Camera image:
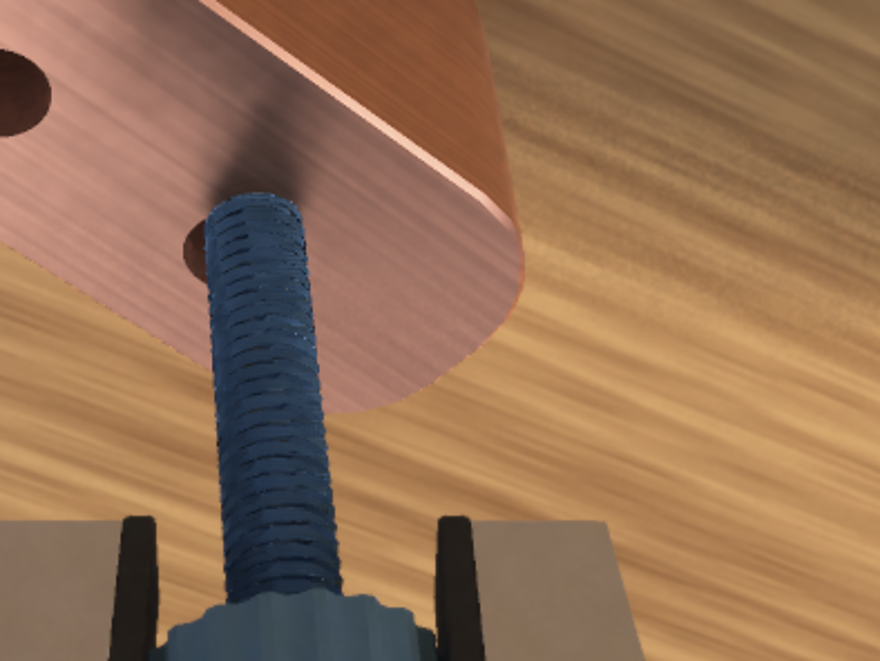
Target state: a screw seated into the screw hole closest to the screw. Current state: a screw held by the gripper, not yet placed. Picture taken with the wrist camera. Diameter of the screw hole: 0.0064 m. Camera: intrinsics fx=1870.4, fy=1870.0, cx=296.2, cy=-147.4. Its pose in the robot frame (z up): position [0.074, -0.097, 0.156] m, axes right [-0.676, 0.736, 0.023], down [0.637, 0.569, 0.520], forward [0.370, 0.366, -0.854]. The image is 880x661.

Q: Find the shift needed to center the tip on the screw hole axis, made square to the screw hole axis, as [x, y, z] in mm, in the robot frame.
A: [2.8, 1.1, 0.0]

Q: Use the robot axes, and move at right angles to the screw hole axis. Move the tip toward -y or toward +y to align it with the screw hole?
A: +y

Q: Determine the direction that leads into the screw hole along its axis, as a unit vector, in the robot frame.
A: [0.00, 0.00, -1.00]

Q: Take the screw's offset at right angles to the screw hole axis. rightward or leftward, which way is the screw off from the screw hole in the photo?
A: rightward

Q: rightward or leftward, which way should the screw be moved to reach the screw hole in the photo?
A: leftward

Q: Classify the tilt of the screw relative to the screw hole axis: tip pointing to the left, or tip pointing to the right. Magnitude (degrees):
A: 4 deg left

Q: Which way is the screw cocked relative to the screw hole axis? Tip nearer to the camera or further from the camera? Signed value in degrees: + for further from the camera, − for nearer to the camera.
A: -8

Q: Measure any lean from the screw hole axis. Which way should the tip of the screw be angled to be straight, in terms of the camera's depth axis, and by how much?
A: Away from the camera, 8°

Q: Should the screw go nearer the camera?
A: No

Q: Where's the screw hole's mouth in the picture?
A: [236, 251]

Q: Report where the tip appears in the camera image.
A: [253, 222]

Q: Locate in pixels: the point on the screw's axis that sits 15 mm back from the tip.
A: [271, 443]

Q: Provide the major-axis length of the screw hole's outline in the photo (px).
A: 106

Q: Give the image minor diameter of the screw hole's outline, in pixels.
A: 78

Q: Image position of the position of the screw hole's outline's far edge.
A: [236, 290]

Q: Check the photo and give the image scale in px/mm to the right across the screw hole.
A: 16.6

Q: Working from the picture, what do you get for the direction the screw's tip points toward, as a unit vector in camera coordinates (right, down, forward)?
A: [-0.08, -0.63, 0.77]

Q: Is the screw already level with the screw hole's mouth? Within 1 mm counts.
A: yes

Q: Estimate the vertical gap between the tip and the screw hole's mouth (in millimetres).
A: 0.5

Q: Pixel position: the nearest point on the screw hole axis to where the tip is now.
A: [236, 258]

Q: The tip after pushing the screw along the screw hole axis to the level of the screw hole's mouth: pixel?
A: [253, 216]
